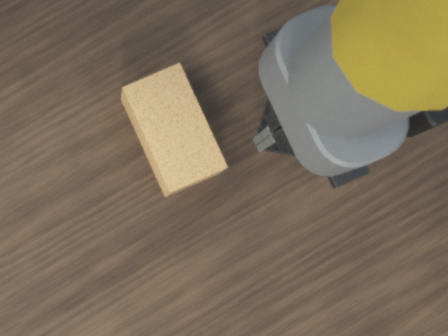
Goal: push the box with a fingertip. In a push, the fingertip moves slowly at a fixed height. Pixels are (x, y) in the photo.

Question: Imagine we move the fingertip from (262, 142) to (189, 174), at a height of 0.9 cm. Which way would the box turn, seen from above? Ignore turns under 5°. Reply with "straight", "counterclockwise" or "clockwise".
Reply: clockwise
